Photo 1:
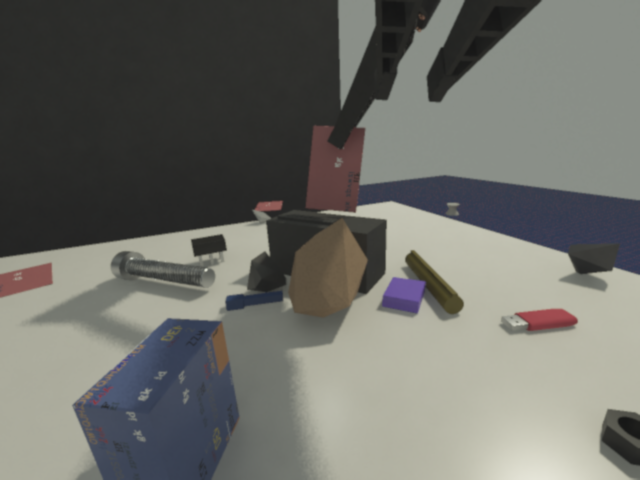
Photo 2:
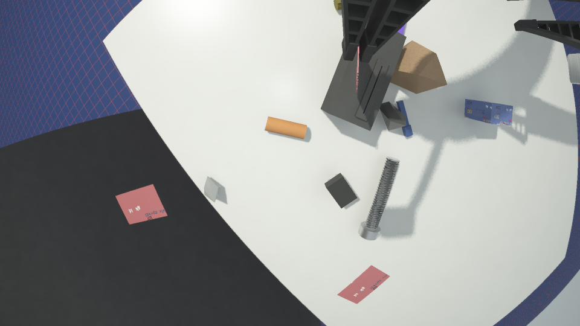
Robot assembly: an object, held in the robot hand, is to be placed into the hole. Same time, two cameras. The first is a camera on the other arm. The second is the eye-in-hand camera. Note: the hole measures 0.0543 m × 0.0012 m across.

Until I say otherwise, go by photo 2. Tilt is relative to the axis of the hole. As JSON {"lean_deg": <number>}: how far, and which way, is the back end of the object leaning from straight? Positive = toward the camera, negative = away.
{"lean_deg": 14.7}

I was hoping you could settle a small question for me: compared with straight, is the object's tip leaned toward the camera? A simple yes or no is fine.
No

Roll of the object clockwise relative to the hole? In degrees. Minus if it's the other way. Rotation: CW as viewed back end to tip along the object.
-18.8

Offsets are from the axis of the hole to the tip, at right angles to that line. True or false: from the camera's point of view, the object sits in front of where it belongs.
True

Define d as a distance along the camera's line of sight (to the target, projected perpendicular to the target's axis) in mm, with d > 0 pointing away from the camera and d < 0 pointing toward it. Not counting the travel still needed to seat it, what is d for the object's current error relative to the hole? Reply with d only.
-14

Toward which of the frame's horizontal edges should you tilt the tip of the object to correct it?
Toward the top edge
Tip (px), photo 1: (330, 210)
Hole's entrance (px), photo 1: (306, 217)
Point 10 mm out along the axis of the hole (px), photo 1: (306, 207)
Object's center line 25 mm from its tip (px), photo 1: (332, 186)
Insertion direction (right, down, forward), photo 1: [0.05, 0.94, 0.33]
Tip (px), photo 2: (357, 67)
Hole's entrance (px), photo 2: (373, 89)
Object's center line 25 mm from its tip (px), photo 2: (357, 62)
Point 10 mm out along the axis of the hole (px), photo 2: (376, 89)
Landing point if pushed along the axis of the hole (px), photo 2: (356, 67)
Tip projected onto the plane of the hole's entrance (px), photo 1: (330, 212)

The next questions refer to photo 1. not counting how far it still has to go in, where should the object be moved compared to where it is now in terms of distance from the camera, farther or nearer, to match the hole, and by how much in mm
nearer, 13 mm

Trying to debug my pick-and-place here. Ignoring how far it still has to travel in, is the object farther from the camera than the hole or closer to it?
Farther
